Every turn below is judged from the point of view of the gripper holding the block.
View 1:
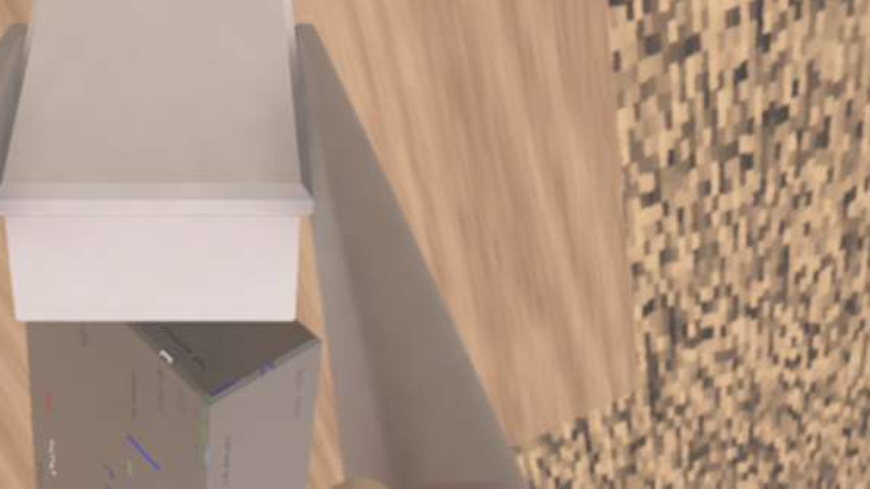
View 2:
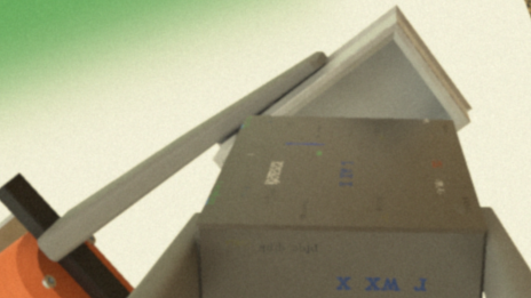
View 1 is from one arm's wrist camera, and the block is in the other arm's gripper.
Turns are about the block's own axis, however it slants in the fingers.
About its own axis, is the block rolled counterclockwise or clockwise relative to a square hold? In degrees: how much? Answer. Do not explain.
Clockwise, 2°
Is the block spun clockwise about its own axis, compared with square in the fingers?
Yes
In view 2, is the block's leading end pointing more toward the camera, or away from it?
Away
